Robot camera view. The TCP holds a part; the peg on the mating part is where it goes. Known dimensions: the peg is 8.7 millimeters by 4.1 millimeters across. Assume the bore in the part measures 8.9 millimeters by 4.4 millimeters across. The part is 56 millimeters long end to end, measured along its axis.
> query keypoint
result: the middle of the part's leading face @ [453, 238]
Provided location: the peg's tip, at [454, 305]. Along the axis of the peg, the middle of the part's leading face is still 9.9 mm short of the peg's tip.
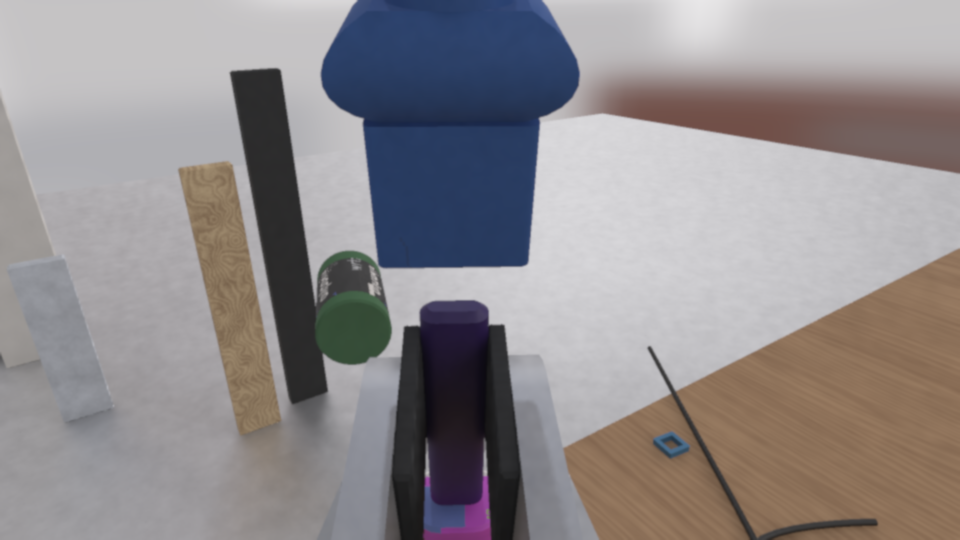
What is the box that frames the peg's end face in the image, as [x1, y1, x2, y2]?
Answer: [427, 300, 480, 311]

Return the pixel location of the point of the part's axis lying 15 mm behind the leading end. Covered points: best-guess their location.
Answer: [451, 110]

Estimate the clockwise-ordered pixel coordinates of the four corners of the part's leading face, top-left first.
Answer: [386, 212], [518, 211], [529, 268], [377, 270]

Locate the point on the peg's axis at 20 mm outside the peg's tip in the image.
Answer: [452, 157]

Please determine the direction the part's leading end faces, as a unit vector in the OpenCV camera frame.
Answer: [-0.01, 0.80, 0.60]

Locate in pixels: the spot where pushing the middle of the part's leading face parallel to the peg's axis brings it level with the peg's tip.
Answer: [454, 305]
